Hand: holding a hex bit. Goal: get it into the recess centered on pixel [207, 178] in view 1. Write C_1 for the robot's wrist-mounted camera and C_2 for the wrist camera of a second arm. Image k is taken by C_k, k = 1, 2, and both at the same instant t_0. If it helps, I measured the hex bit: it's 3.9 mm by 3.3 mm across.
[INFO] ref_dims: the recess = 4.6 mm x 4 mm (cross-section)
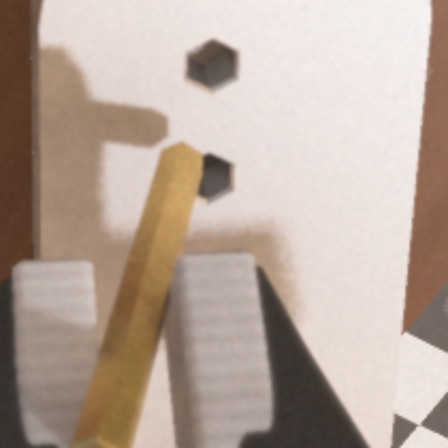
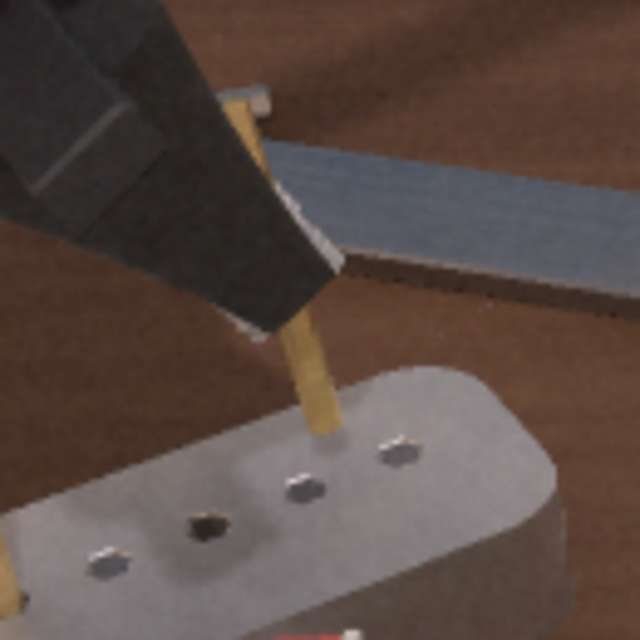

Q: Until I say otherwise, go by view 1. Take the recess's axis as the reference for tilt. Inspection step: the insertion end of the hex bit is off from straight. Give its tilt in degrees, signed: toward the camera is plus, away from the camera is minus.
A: -4°

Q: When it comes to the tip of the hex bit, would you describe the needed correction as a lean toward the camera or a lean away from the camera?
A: Toward

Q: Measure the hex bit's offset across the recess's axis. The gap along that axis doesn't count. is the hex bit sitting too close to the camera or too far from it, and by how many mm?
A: too close to the camera, 5.0 mm

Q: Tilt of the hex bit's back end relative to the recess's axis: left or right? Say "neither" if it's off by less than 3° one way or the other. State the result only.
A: left
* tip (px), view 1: (182, 160)
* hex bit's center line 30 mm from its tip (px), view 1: (113, 404)
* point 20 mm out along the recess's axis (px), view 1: (248, 327)
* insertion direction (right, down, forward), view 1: [-0.10, -0.37, 0.92]
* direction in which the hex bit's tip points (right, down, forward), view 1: [0.18, -0.36, 0.92]
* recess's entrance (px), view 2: (305, 488)
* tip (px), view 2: (327, 428)
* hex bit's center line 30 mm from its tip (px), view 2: (245, 154)
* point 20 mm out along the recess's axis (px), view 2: (268, 330)
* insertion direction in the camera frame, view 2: [0.06, 0.76, 0.65]
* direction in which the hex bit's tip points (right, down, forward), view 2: [0.19, 0.88, 0.44]
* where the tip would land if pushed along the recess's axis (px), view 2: (334, 459)
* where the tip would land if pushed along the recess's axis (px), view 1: (175, 134)
